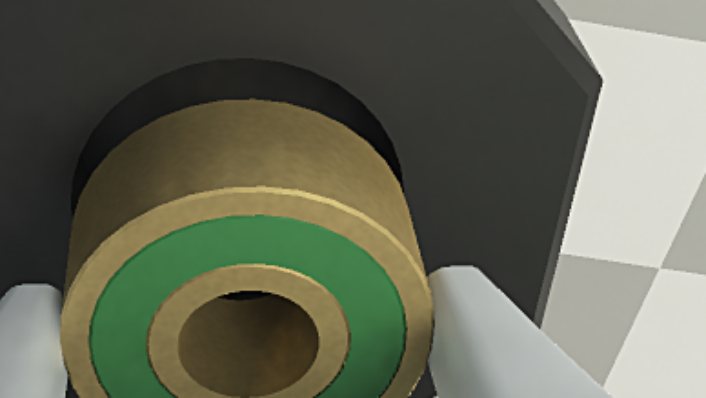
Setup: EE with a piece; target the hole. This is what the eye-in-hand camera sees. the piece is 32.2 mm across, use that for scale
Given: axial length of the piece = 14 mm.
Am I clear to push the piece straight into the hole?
Yes. It's lined up and straight, so push it straight in.
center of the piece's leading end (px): (241, 250)
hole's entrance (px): (238, 210)
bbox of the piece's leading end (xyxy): [71, 99, 409, 374]
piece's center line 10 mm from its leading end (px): (246, 317)
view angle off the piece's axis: 36 degrees
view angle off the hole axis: 34 degrees
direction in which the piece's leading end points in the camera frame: [-0.05, -0.65, 0.75]
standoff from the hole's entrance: 6.7 mm
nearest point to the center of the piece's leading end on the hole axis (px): (241, 250)
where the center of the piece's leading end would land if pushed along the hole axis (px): (238, 210)
